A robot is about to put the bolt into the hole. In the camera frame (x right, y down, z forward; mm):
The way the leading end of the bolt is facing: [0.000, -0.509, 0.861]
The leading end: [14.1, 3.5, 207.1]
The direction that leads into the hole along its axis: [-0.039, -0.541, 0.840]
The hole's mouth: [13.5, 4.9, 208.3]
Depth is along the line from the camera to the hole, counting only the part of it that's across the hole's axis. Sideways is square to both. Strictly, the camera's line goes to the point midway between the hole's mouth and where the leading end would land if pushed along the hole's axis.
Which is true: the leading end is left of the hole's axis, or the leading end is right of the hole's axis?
Right
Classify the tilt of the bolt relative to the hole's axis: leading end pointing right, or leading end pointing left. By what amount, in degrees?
Right, 2 deg
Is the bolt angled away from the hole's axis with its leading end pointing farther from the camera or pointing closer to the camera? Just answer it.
Farther
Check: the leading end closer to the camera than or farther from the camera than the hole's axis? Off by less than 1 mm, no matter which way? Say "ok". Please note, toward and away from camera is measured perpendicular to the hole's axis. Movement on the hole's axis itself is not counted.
Closer
